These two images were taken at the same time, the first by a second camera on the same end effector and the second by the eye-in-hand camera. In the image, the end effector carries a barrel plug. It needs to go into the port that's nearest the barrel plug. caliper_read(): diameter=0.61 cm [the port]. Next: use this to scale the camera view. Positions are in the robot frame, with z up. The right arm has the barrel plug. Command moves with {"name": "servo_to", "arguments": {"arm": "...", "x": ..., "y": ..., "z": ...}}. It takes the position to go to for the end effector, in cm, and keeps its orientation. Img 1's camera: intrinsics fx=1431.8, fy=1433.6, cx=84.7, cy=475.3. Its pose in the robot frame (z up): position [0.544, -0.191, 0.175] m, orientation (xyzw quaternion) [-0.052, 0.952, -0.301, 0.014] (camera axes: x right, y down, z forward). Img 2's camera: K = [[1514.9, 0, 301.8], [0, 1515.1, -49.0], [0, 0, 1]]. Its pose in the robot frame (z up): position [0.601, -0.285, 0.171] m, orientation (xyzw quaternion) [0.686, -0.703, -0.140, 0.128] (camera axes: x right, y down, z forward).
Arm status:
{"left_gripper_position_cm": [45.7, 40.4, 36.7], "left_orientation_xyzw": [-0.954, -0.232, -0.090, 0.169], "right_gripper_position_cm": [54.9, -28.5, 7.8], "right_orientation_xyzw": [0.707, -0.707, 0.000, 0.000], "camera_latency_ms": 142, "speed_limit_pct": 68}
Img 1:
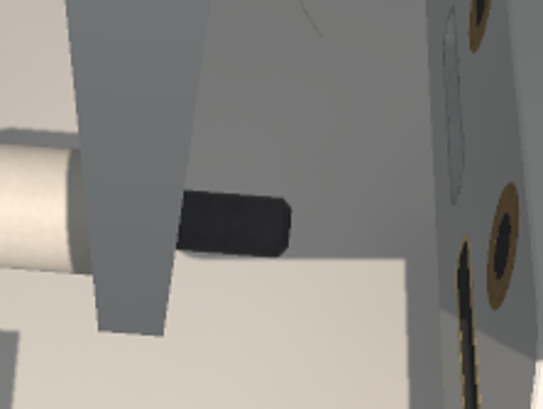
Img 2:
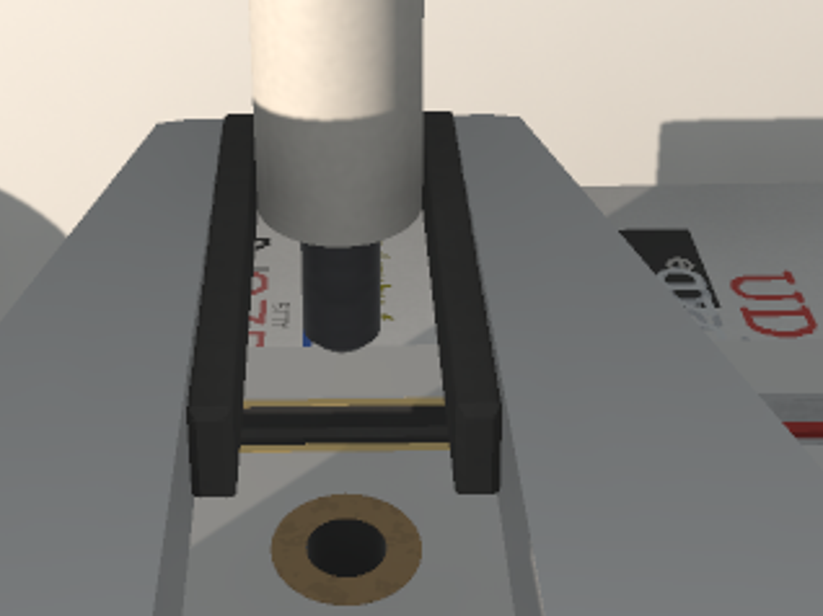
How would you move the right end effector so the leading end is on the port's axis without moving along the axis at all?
{"name": "servo_to", "arguments": {"arm": "right", "x": 54.9, "y": -28.5, "z": 7.8}}
